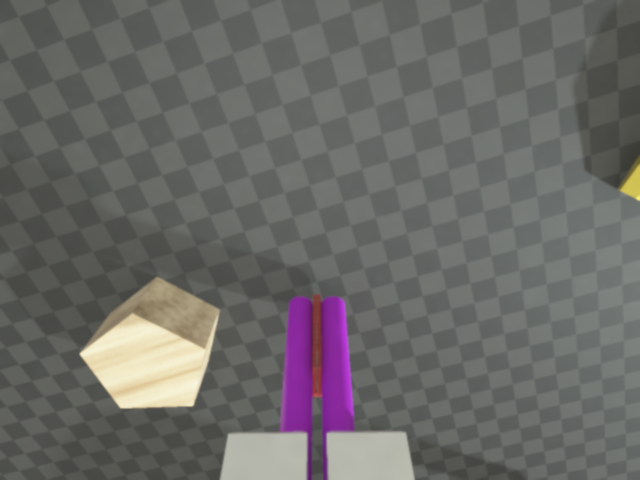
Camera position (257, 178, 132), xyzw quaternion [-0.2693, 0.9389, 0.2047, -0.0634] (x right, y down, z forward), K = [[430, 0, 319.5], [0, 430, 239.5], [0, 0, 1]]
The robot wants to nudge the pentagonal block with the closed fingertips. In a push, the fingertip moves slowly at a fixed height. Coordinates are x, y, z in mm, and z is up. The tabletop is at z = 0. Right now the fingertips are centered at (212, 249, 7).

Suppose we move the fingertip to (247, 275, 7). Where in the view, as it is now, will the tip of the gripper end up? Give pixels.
(191, 317)

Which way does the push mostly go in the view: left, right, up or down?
left

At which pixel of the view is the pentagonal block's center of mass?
(158, 345)

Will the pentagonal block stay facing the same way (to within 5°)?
No
